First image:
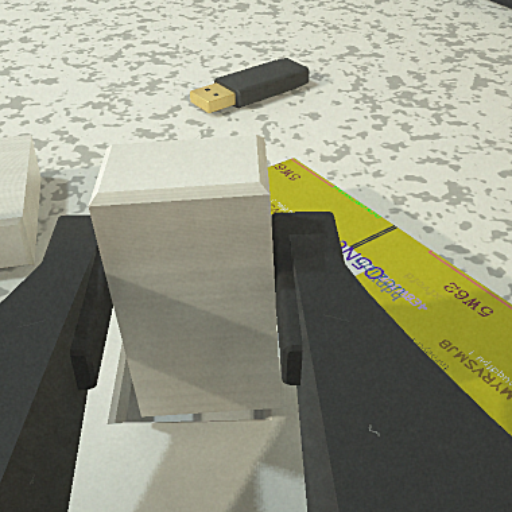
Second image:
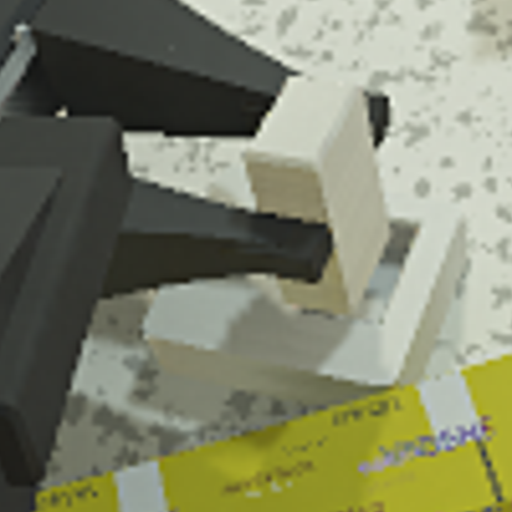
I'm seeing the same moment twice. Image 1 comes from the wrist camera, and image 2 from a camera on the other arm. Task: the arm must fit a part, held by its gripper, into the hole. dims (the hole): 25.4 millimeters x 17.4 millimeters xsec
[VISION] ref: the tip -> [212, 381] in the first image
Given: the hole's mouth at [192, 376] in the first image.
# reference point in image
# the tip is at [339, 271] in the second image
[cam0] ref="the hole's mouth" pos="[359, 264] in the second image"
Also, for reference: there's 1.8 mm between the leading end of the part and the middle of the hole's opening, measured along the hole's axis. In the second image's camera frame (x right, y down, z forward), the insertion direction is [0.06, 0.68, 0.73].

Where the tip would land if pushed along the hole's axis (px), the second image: [341, 276]
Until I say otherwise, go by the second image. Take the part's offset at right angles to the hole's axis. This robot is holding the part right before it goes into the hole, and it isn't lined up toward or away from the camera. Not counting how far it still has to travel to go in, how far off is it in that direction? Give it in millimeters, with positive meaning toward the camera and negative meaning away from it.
+1.6 mm
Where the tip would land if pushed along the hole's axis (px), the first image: [213, 388]
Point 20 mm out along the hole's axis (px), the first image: [186, 293]
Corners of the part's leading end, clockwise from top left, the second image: [329, 230], [384, 240], [350, 315], [293, 303]
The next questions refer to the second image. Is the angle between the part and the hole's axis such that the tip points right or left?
Left
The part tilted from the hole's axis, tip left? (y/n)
Yes
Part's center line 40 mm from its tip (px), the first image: [185, 188]
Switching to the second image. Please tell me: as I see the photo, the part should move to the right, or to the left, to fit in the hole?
To the right
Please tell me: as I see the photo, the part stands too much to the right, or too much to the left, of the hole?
Too much to the left
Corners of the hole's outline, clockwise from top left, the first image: [127, 341], [261, 339], [265, 415], [114, 419]
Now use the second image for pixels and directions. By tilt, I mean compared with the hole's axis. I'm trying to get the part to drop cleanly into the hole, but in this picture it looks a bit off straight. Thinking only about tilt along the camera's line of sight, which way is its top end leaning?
Away from the camera
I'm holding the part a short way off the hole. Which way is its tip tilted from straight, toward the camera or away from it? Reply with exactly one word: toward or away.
toward
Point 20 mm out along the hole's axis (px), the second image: [341, 204]
